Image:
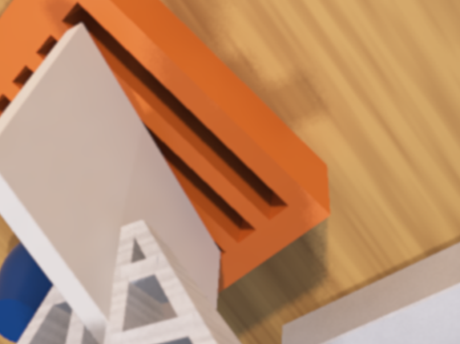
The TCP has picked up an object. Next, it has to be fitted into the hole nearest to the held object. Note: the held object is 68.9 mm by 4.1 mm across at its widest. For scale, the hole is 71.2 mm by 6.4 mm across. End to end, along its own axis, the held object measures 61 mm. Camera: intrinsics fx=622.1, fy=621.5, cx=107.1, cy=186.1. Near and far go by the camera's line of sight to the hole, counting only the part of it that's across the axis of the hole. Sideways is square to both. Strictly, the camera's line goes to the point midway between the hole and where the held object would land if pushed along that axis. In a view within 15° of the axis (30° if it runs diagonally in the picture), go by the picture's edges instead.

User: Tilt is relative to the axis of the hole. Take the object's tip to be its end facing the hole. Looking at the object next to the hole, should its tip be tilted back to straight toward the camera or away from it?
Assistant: Its tip should be tilted back away from the camera.
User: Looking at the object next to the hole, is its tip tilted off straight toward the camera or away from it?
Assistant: Its tip is tilted off toward the camera.
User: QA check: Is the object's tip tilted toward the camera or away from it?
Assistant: The tip is tilted 2° toward the camera.
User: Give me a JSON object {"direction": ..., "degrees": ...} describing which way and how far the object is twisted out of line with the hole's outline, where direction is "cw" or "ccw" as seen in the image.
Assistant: {"direction": "cw", "degrees": 19}
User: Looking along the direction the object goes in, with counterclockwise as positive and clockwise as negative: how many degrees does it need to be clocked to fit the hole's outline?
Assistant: 19°
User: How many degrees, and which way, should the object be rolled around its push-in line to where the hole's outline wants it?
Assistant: 19° counterclockwise.
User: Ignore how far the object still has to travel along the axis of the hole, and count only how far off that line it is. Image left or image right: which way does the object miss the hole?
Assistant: Image right
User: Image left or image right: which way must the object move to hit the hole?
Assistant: Image left
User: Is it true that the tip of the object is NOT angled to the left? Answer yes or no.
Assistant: no
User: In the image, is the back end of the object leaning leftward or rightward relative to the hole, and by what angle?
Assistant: Rightward, 6°
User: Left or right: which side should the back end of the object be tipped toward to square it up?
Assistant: Left
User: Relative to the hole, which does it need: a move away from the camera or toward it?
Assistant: away
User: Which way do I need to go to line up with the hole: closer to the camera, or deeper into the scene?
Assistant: Deeper into the scene.
